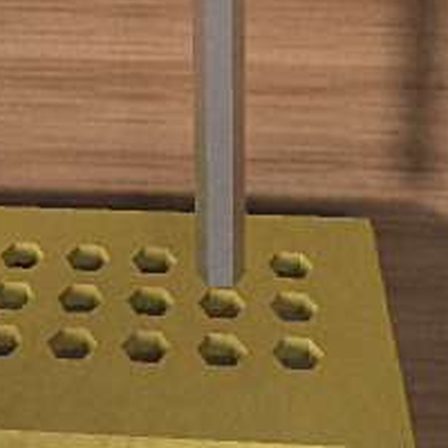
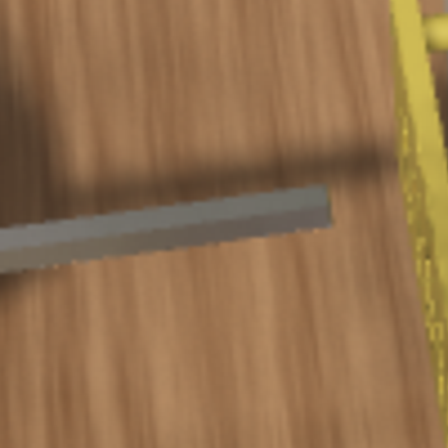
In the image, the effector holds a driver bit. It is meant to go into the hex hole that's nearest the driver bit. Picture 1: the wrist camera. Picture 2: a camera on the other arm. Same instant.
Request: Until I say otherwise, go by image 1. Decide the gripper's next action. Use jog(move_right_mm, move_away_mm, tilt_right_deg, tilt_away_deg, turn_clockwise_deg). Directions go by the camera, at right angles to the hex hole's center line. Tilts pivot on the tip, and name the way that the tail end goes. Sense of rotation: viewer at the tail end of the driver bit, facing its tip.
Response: jog(0.0, 0.0, 0, 0, 0)
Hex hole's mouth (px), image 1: (221, 349)
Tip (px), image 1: (220, 275)
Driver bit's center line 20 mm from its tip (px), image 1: (219, 139)
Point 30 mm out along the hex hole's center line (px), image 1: (219, 149)
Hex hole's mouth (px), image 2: (416, 194)
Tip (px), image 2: (330, 205)
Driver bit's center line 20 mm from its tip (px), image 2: (180, 226)
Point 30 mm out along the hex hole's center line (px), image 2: (191, 224)
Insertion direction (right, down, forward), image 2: [0.99, -0.14, 0.09]
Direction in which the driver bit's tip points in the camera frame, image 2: [0.99, -0.14, 0.09]
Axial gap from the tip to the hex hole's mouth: 11 mm
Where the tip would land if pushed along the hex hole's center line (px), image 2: (416, 194)
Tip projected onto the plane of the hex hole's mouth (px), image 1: (221, 349)
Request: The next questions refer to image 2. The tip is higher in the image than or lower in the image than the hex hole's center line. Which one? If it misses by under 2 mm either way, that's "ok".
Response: ok
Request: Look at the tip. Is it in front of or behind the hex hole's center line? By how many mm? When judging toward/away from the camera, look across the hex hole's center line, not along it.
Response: 0 mm
